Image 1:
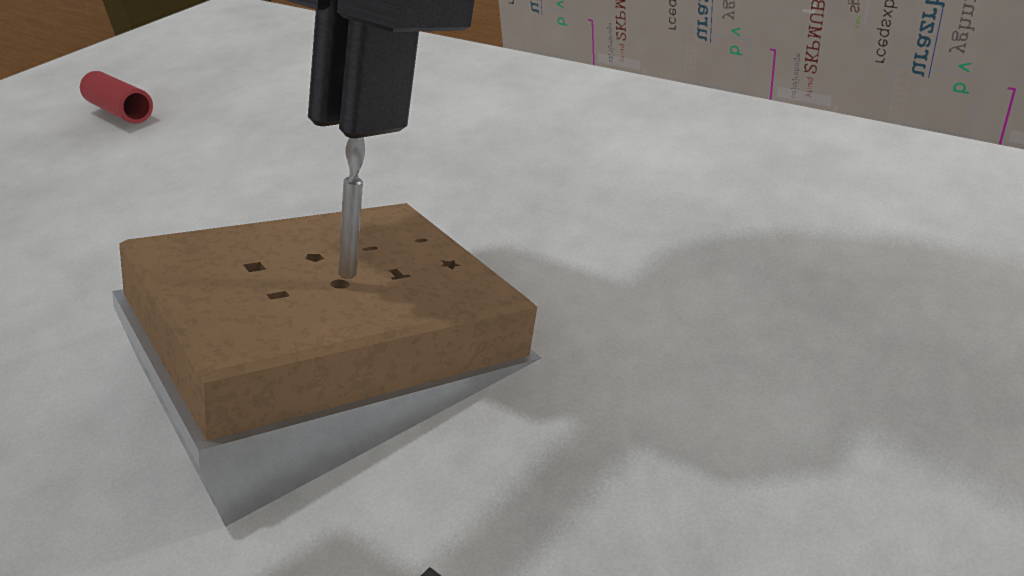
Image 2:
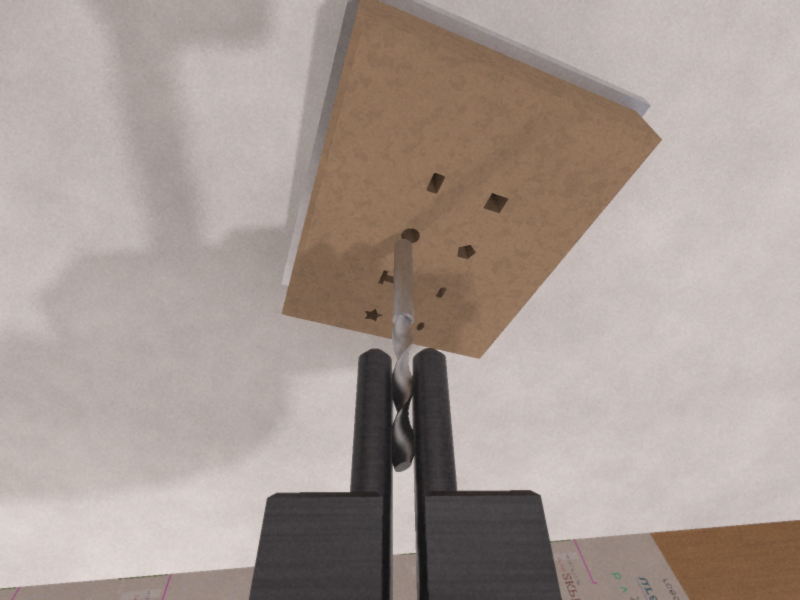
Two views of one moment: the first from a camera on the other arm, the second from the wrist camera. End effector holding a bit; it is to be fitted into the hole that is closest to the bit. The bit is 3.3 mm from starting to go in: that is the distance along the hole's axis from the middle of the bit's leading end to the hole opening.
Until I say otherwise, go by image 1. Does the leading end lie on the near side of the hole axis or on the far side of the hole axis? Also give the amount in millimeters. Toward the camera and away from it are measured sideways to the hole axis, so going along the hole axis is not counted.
1 mm to the near side
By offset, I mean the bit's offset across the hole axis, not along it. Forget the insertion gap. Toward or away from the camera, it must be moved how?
Away from the camera
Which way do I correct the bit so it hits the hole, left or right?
left
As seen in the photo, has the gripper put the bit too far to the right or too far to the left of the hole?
It has put it too far to the right.
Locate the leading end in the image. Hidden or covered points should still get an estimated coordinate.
(347, 275)
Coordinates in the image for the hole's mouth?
(340, 284)
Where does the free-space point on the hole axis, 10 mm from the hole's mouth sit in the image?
(341, 250)
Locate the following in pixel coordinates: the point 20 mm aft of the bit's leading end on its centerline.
(351, 206)
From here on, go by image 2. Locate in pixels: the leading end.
(403, 244)
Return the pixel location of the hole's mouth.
(410, 235)
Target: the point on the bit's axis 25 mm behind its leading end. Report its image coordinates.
(403, 313)
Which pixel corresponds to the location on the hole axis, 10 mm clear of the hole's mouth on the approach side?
(411, 259)
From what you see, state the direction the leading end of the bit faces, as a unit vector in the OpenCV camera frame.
[0.01, -0.73, 0.69]
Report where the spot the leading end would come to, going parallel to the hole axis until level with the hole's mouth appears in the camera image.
(403, 237)
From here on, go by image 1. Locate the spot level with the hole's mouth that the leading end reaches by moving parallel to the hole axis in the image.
(346, 286)
